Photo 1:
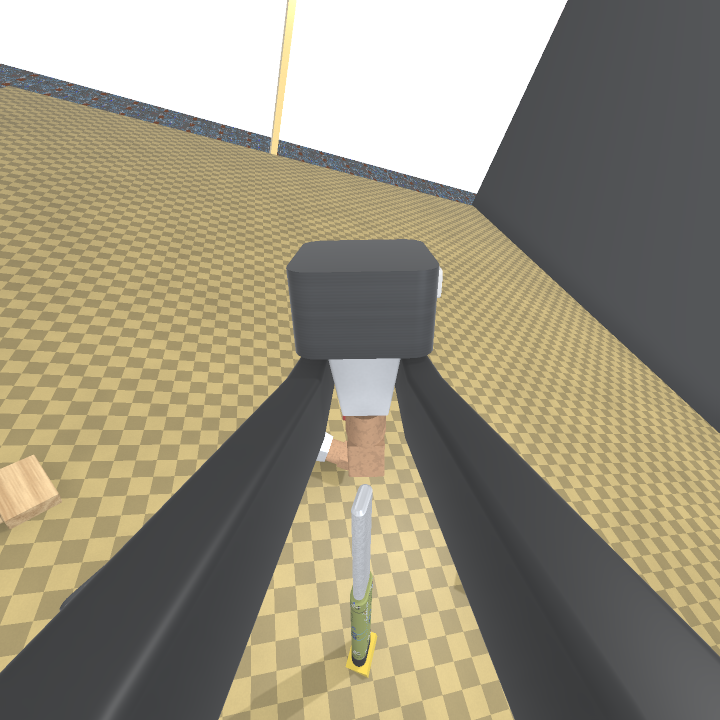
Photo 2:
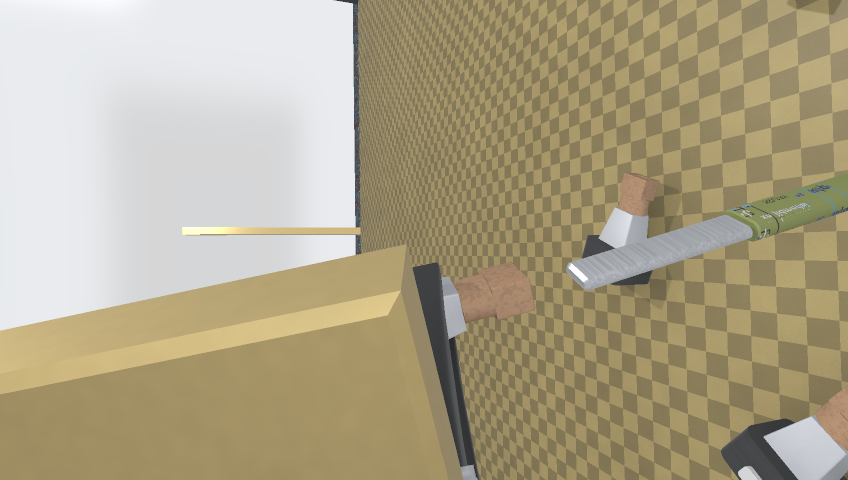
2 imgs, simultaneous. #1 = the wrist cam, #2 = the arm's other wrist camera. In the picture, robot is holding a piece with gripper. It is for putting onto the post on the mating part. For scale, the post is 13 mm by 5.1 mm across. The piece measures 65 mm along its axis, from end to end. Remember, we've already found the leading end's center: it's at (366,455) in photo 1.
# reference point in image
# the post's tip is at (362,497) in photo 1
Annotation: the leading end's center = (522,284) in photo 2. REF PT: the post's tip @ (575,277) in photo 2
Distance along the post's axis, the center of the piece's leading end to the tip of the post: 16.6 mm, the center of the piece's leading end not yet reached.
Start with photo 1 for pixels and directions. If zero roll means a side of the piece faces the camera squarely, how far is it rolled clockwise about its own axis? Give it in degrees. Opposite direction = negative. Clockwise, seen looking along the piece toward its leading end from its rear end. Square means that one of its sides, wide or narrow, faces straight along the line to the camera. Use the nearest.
0
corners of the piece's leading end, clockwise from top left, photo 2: (510,260), (529,278), (535,310), (516,289)

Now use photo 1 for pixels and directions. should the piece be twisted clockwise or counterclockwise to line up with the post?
clockwise

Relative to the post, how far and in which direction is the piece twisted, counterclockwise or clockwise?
It's twisted 16° counterclockwise.
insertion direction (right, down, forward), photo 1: [-0.01, 0.81, 0.58]
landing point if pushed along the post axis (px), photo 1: (365,487)

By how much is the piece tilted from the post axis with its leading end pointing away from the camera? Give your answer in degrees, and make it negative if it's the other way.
-7
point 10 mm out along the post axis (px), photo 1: (362,479)

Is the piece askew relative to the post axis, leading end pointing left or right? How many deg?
right, 1°
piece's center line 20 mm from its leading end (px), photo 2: (463,300)

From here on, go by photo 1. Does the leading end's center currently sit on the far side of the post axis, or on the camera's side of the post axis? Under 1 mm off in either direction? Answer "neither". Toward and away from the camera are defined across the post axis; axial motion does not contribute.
far side

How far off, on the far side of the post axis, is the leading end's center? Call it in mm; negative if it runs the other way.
4.0
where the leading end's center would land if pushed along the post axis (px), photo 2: (567,270)
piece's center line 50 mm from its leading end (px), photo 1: (363,309)

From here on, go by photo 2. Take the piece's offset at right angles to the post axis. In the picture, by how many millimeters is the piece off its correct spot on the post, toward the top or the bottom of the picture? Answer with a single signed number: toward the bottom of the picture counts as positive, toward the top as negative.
-2.9 mm

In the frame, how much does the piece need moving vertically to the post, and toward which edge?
2.9 mm, toward the bottom edge
